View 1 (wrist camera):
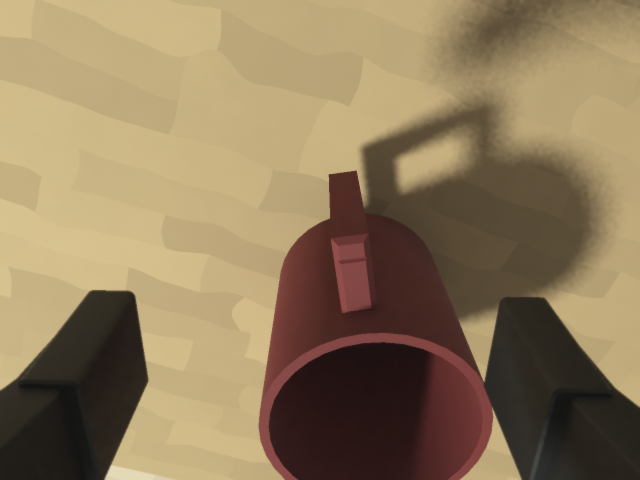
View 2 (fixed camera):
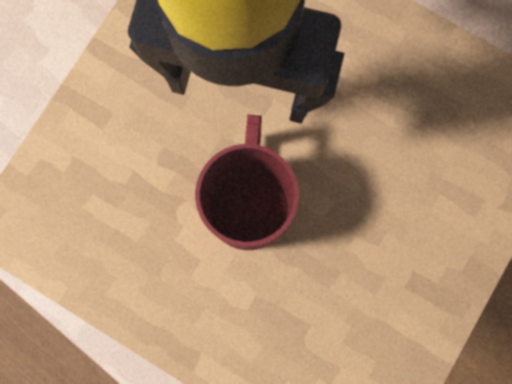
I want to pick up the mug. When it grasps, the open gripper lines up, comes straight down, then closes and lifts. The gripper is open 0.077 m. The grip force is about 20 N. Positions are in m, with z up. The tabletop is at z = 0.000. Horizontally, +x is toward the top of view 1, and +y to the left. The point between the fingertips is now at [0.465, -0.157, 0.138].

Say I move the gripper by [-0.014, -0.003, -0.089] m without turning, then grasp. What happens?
It's held firmly, and lifts cleanly.

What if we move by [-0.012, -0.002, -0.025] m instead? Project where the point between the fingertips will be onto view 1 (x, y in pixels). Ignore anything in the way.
[324, 321]

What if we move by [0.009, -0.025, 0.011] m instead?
[445, 339]

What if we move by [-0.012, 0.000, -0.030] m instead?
[318, 311]

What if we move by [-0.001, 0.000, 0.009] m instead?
[316, 371]

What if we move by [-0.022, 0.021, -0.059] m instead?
[256, 289]

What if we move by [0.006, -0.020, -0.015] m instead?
[401, 283]

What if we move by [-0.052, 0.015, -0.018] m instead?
[267, 447]
